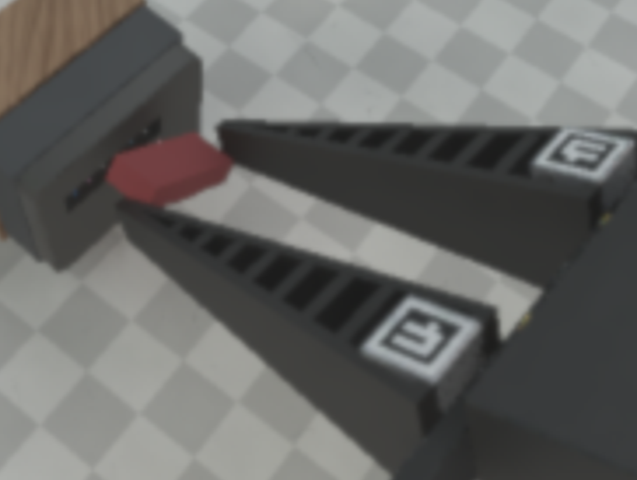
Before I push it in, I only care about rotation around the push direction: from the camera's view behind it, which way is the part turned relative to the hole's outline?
Clockwise

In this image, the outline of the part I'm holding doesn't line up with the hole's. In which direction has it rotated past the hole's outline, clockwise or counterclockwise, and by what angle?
Clockwise, 35°.

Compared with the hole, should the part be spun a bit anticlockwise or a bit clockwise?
anticlockwise

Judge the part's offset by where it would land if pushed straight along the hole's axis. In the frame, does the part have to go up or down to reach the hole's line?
It has to go down in the frame.

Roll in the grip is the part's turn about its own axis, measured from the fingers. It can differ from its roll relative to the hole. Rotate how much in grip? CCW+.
+26°

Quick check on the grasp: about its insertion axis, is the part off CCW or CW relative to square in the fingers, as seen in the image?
CW

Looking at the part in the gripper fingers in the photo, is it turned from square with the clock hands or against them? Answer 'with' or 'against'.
with

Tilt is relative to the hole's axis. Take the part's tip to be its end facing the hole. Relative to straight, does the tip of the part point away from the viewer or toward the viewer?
away

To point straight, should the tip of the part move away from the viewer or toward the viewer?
toward

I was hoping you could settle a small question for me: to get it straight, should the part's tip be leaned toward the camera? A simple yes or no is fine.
Yes
